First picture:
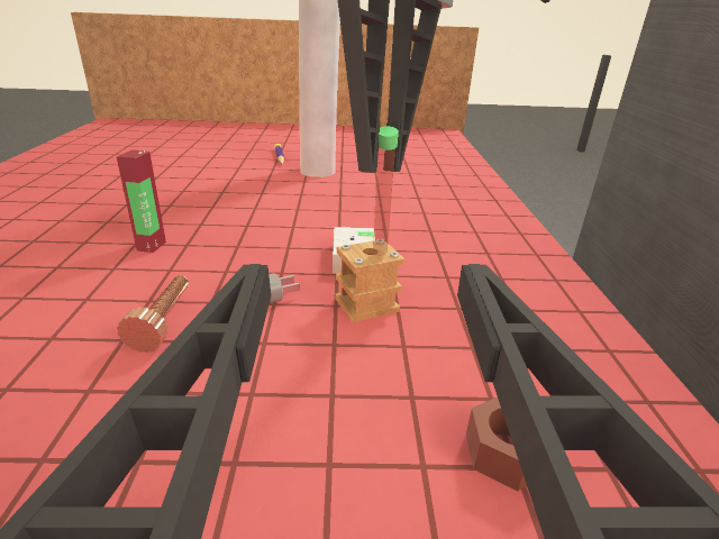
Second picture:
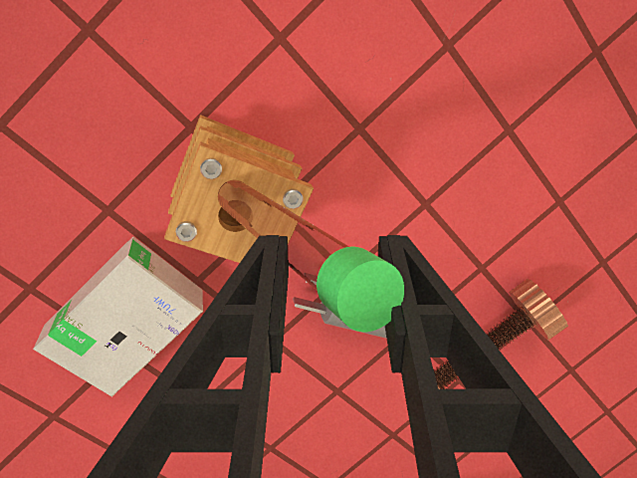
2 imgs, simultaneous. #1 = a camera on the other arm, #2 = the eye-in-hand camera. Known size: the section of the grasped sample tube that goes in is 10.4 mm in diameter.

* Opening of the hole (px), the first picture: [370, 251]
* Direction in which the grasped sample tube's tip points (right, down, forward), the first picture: [-0.01, 0.73, 0.69]
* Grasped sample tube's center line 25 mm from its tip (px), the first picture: [381, 224]
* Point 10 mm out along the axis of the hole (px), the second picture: [237, 228]
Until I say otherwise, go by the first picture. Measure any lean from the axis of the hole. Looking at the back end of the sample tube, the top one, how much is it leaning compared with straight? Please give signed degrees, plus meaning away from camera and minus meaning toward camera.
-14°
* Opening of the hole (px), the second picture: [235, 216]
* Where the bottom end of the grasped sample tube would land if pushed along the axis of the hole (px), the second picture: [232, 192]
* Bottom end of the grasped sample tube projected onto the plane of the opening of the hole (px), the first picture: [379, 255]
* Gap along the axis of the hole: 0.29 cm
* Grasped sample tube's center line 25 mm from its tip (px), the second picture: [255, 211]
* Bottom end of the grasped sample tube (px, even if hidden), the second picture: [233, 195]
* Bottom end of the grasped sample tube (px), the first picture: [379, 251]
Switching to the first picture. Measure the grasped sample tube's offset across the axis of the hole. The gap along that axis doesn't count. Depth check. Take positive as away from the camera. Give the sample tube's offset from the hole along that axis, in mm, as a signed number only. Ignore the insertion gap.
-4.7
